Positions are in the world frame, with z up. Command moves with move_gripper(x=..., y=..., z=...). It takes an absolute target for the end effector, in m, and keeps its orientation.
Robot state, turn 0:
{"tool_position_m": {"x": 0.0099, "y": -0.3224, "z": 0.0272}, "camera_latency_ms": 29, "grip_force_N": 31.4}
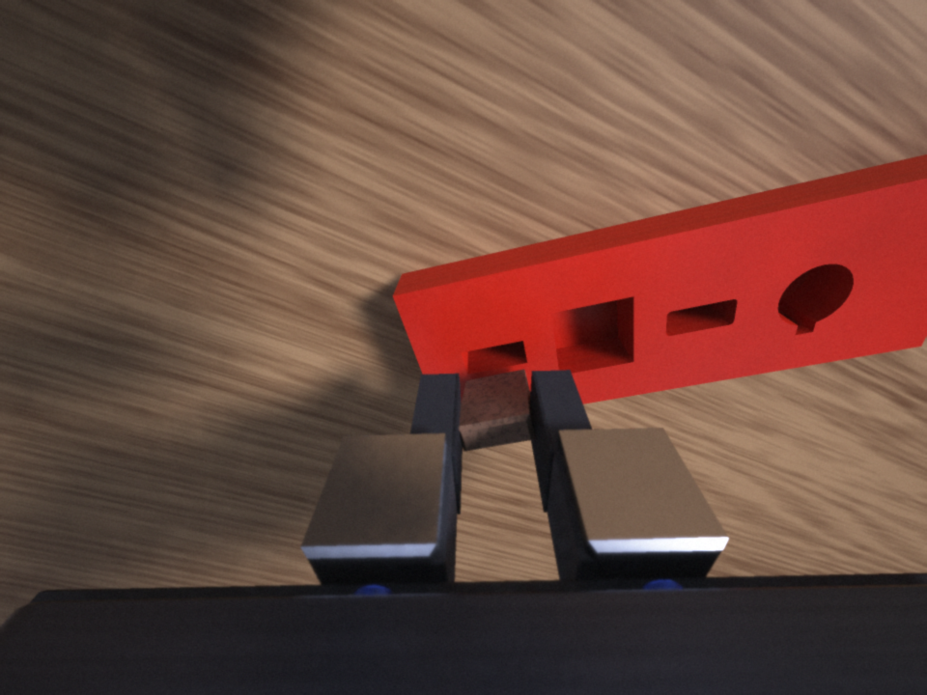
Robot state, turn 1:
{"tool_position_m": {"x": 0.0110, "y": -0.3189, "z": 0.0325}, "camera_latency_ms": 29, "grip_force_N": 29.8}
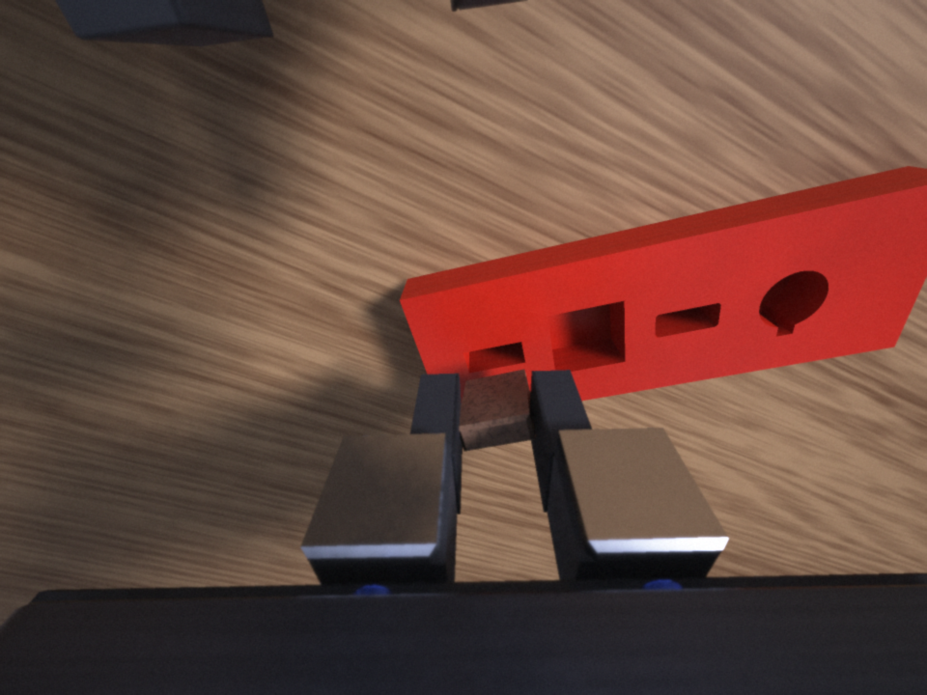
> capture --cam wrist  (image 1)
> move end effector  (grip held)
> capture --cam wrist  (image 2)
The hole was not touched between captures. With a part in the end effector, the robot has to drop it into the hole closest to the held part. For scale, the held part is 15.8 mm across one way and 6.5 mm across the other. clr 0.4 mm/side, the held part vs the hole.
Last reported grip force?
29.8 N
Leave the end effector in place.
move_gripper(x=0.0110, y=-0.3189, z=0.0325)
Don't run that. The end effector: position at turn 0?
{"x": 0.0099, "y": -0.3224, "z": 0.0272}
